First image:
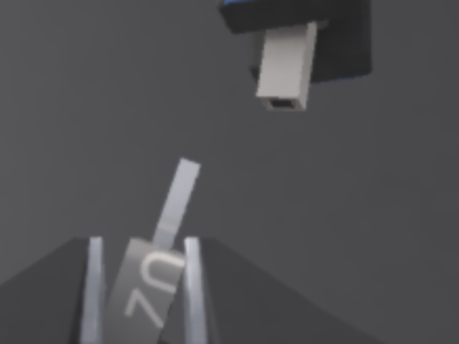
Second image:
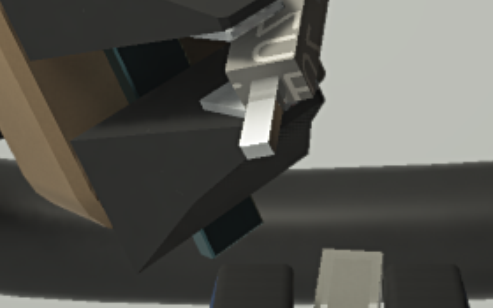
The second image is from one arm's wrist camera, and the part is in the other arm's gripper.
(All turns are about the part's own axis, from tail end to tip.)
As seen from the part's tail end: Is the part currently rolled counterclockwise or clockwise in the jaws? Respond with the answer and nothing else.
counterclockwise

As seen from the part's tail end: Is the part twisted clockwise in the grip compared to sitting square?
no
